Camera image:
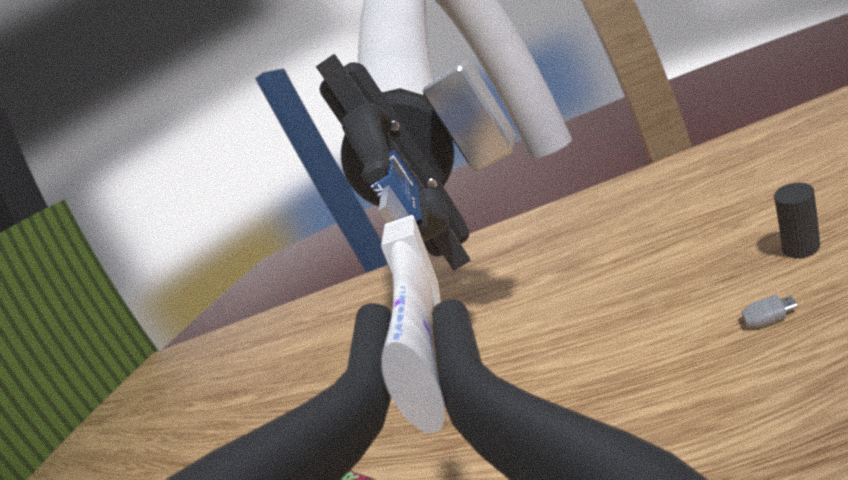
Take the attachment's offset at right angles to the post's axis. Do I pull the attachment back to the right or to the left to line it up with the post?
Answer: left
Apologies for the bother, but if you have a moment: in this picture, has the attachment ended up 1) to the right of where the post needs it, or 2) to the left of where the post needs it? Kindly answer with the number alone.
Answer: 1
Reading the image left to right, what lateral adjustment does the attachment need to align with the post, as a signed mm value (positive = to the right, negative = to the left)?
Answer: -4.3 mm
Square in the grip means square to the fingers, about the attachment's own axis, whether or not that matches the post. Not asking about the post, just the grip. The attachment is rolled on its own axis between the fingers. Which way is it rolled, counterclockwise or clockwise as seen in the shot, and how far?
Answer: Counterclockwise, 17°
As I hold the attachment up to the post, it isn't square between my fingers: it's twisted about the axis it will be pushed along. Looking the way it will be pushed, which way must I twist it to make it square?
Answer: Clockwise
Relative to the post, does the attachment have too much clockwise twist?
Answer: Yes.
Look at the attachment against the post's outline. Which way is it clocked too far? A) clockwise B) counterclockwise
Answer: A
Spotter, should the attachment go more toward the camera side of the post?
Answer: No
